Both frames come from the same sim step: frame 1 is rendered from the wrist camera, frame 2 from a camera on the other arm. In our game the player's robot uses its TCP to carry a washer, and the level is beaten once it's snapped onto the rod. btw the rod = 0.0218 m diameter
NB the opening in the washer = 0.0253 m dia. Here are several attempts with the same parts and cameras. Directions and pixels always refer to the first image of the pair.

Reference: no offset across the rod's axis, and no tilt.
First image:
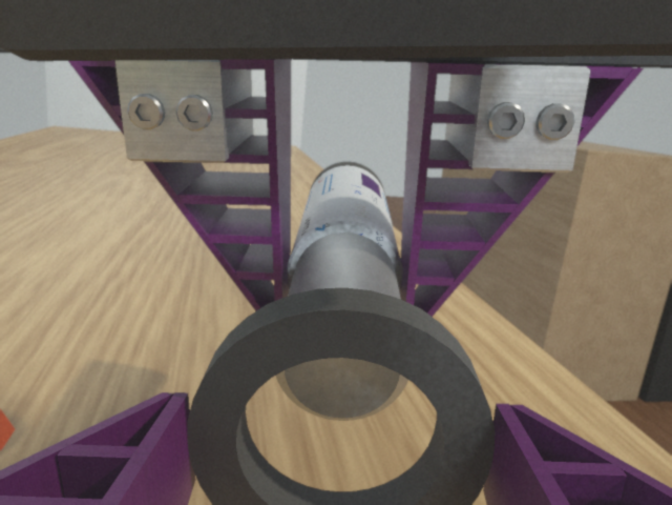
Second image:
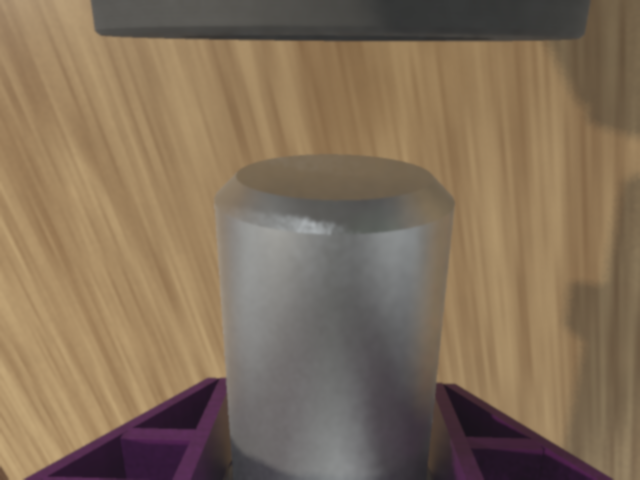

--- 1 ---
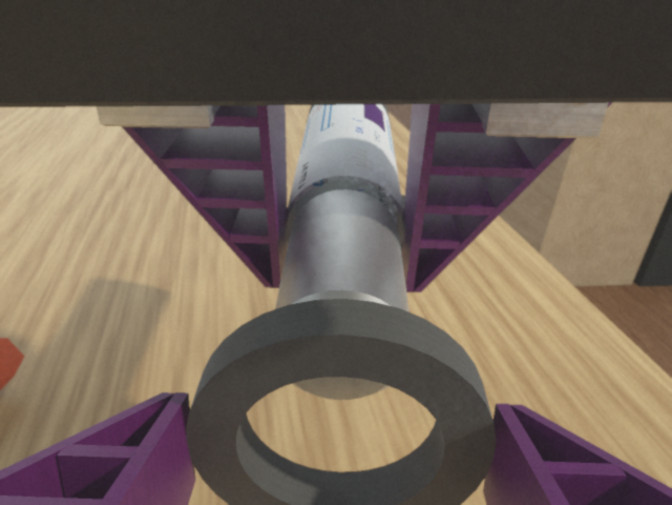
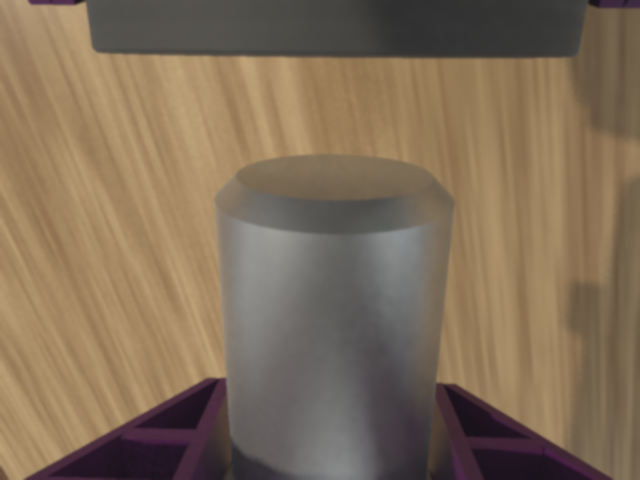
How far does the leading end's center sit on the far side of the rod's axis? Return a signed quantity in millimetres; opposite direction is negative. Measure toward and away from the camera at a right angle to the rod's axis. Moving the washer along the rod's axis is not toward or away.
0
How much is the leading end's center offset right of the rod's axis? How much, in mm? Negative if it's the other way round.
0
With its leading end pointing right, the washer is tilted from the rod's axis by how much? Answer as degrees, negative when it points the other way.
0
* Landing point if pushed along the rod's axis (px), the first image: [342, 356]

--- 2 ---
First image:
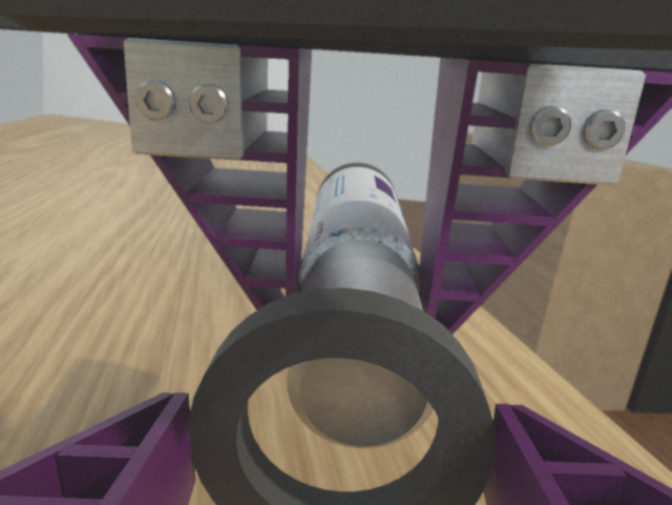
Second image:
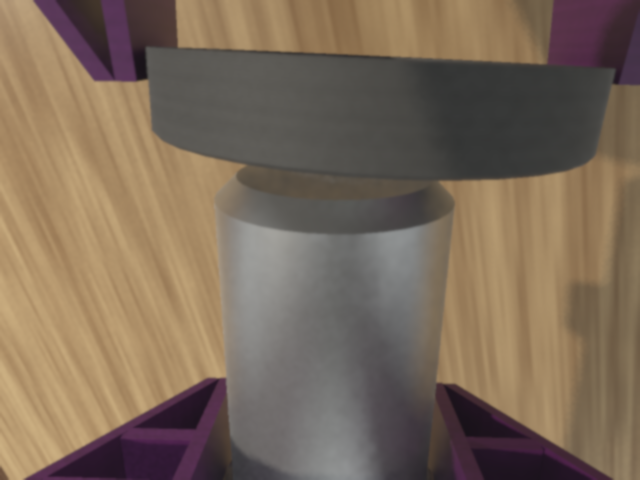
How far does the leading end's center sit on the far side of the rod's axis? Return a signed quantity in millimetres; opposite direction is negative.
1
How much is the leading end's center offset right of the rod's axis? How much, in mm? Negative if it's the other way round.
-3
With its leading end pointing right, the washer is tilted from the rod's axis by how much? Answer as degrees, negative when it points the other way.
2
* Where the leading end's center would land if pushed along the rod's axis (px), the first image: [342, 399]

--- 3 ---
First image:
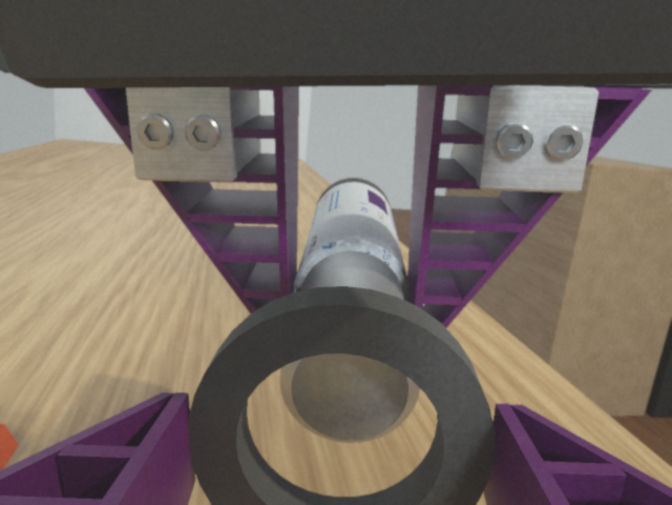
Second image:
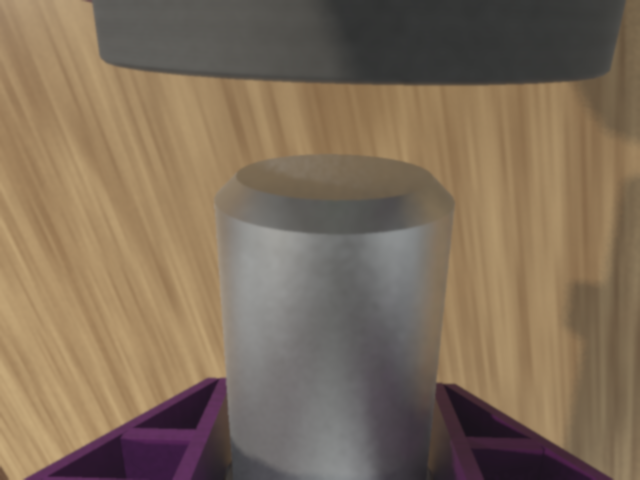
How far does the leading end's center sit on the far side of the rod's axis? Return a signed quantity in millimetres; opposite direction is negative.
-2
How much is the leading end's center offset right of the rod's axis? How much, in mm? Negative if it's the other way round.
-1
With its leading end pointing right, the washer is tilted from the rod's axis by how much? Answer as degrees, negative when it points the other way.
1
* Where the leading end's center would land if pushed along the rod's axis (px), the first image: [343, 378]
